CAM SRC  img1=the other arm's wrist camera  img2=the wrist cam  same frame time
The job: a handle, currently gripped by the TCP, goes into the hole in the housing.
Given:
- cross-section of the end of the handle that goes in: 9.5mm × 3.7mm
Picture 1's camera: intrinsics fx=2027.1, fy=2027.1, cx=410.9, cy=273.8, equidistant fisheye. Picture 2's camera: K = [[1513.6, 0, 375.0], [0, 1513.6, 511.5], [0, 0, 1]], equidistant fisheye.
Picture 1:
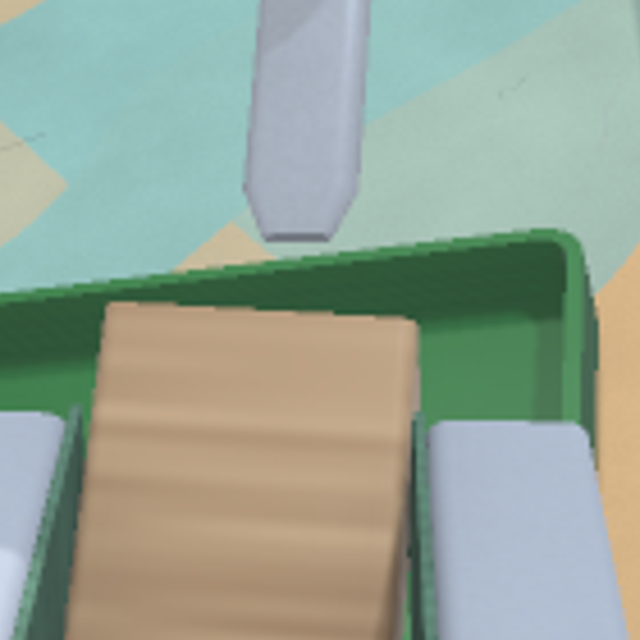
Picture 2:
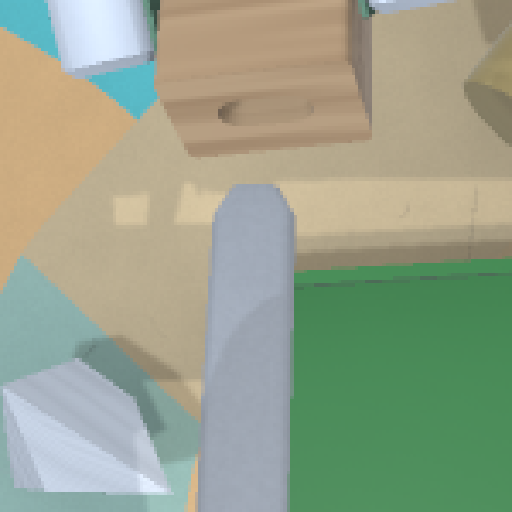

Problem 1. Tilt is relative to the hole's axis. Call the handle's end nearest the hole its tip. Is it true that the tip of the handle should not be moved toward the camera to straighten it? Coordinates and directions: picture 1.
No
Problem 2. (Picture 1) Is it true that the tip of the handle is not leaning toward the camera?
Yes
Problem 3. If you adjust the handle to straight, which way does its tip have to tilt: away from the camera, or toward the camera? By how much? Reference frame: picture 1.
Toward the camera, 6 degrees
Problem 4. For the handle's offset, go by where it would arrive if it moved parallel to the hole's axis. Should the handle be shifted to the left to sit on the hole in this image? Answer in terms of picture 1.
Yes
